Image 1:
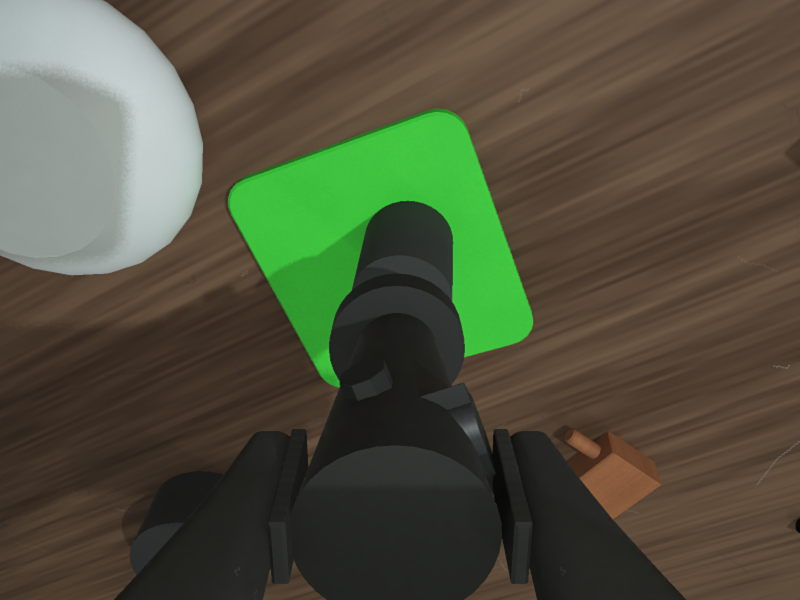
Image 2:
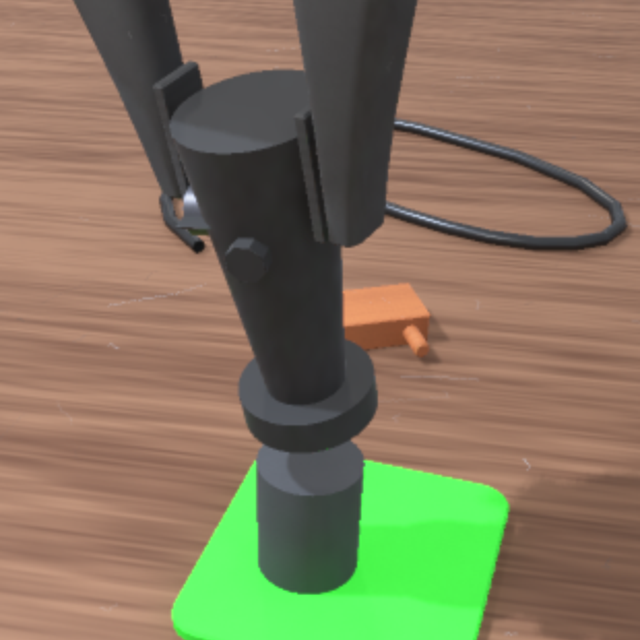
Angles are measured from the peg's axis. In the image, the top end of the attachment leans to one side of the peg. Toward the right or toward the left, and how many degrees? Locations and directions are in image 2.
Toward the left, 10°
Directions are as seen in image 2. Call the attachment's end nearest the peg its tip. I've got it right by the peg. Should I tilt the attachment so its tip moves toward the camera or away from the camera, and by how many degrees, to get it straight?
Tip toward the camera, 7°
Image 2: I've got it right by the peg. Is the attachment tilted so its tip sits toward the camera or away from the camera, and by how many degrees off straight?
Tip away from the camera, 7°
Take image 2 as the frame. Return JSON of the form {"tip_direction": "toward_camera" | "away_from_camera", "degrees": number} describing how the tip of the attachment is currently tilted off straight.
{"tip_direction": "away_from_camera", "degrees": 7}
